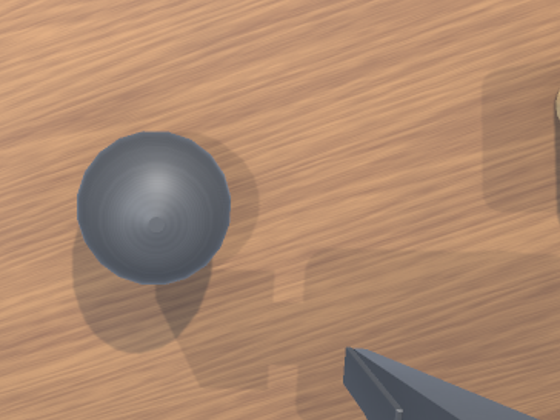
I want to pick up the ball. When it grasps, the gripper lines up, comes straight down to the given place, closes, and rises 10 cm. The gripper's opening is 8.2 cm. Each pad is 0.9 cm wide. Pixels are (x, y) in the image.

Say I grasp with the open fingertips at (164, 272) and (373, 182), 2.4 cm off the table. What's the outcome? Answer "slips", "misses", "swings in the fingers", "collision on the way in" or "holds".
collision on the way in
